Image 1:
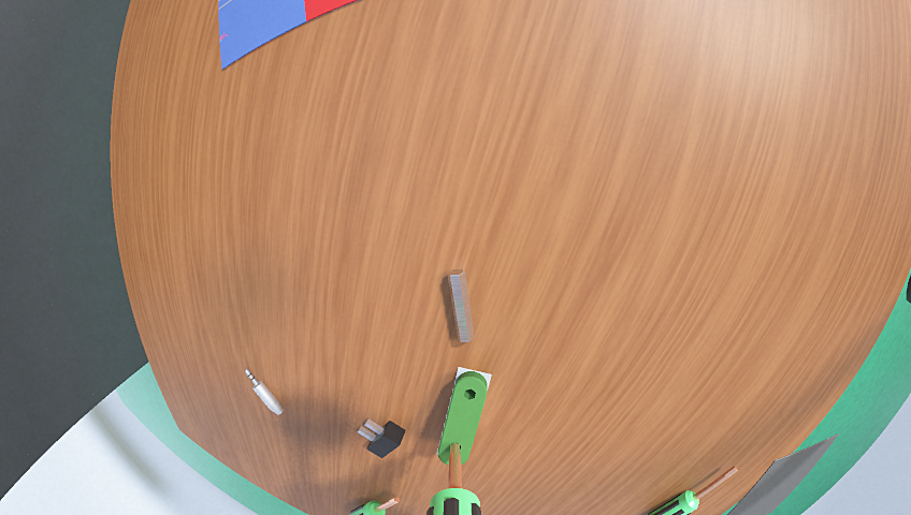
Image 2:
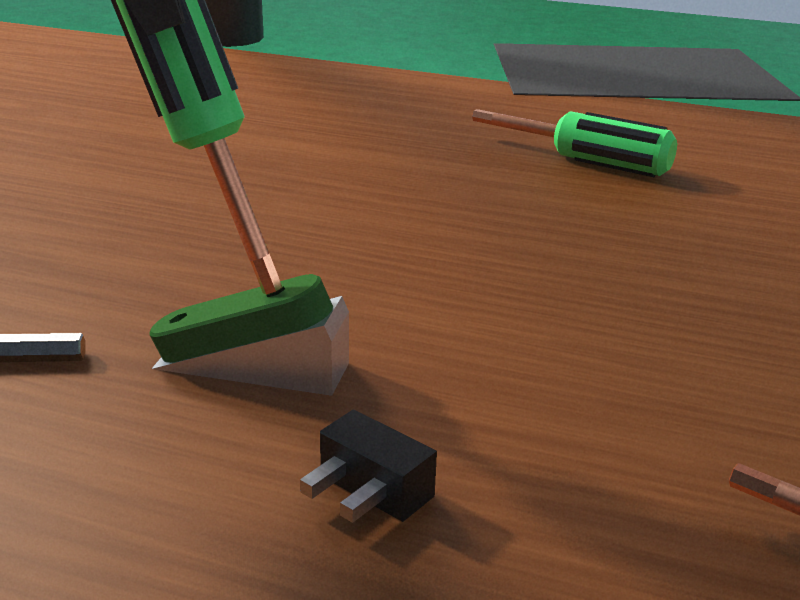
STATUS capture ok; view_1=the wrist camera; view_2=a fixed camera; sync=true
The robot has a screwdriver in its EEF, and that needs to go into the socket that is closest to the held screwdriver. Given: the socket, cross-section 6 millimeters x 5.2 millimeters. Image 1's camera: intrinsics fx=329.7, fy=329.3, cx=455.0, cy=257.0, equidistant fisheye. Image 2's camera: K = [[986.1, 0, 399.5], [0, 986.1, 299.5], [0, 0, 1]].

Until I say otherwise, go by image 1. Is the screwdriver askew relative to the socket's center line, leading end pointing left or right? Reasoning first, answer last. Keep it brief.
Leading end at [455, 446]
30 mm back along its center line: [455, 482]
If it were straight, that would be at [447, 480]
The difference has a component of 7.9 px right
At about 2.37 px/mm, that's 7.9 / 2.37 = 3.3 mm
Its tail end leans asin(3.3 / 30) = 6° that way, so its leading end points left
Answer: Left
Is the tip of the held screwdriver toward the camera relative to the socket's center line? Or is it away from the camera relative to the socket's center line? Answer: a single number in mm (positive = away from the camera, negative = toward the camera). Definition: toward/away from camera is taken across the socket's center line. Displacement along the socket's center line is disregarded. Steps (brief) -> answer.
Image 1: leading end at [455, 446], socket at [455, 447]
Image 2: leading end at [273, 291], socket at [275, 291]
Let g be the gap along the axis, d the offset away from image 1's camera, and s the offset to the right in image 1
s ≈ -0.3 mm
In image 1 it looks -0.2 mm out along the axis: 0.53 g + 0.85 d = -0.2
In image 2 it looks 0.4 mm out along the axis: 0.95 g - 0.14 d + 0.27 s = 0.4
Solving: g = 0.4 mm, d = -0.5 mm
Answer: -0.5
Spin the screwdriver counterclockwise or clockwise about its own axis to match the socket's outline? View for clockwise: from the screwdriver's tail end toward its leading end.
Clockwise
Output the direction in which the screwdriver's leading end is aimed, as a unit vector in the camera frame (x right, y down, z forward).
[0.00, 0.00, 1.00]
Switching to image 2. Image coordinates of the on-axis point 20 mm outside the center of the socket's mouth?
[244, 225]
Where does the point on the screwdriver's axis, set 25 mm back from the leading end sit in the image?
[238, 203]
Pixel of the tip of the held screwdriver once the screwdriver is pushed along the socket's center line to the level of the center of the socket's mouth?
[273, 292]
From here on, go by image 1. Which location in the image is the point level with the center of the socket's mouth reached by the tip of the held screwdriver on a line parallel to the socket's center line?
[455, 446]
